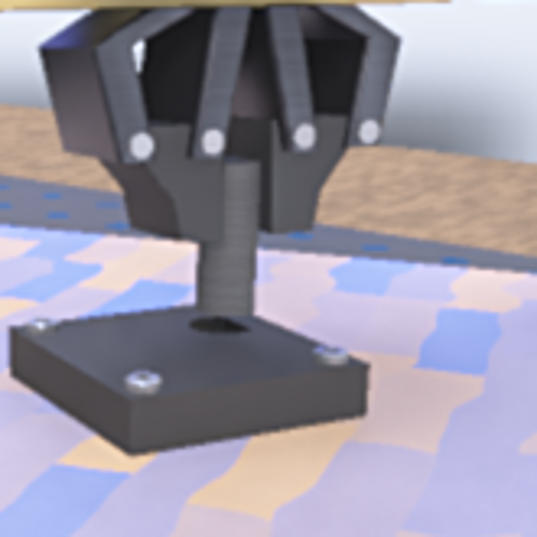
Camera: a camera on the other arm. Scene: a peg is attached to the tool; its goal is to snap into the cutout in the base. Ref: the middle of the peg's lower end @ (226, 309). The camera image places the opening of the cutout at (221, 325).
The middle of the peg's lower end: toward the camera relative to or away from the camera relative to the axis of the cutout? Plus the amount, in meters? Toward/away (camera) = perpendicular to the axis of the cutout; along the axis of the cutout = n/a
Unclear from this view: somewhere between 0.0110 m toward and 0.0010 m away. I'd look again from closer, or from another side.
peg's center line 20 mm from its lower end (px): (229, 213)
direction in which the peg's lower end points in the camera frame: [-0.01, 0.96, 0.29]
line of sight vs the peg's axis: 77°
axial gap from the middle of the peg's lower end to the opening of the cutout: 0.0049 m
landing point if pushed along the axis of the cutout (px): (225, 332)
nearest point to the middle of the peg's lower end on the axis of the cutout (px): (222, 302)
